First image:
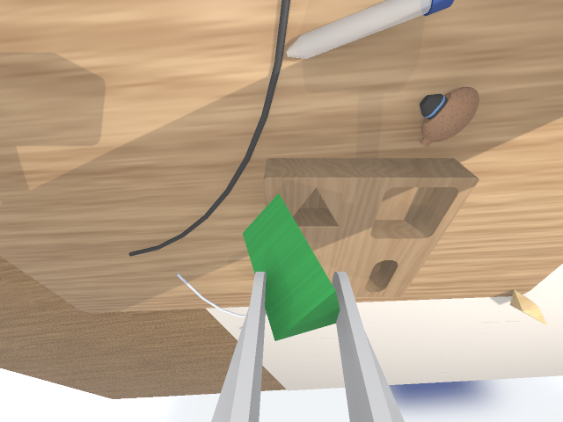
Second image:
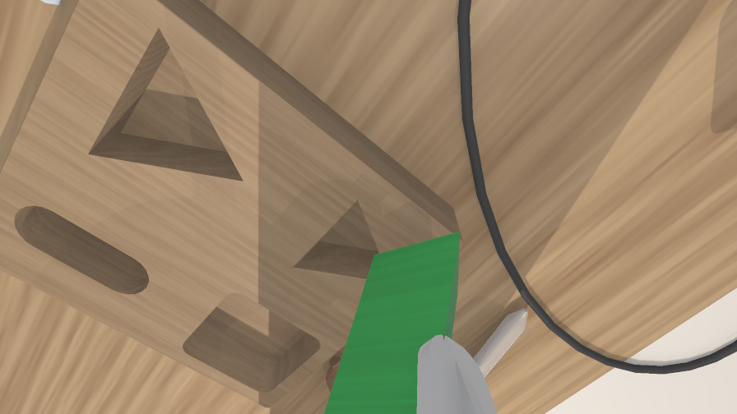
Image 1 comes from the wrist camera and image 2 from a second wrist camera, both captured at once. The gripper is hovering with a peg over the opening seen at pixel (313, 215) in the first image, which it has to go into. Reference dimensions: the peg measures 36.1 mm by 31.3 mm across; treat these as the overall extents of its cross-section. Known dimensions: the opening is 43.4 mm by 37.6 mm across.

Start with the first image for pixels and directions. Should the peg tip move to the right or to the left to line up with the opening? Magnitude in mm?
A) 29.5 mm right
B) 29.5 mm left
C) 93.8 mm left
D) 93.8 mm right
A

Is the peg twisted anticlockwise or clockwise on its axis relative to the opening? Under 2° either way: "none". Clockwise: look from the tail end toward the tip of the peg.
clockwise

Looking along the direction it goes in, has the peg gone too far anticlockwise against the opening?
No

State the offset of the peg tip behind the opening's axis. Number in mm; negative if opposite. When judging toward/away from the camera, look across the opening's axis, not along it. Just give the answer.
-17.5

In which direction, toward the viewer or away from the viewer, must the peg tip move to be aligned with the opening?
away

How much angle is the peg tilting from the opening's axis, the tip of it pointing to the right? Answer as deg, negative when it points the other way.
-20

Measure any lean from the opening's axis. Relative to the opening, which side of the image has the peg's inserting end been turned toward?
Left
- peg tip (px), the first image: (271, 219)
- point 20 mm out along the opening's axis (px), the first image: (315, 234)
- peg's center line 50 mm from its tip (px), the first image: (302, 284)
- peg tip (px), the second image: (429, 261)
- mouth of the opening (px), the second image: (347, 253)
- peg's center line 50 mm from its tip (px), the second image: (402, 398)
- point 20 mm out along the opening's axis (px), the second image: (343, 284)
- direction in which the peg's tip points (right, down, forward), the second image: [0.25, -0.69, 0.68]
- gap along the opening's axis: 21.8 mm
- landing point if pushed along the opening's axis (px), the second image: (424, 229)
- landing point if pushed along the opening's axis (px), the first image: (273, 199)

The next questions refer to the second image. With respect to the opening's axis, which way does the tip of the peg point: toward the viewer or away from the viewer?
toward

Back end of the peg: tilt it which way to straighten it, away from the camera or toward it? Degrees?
Toward the camera, 16°
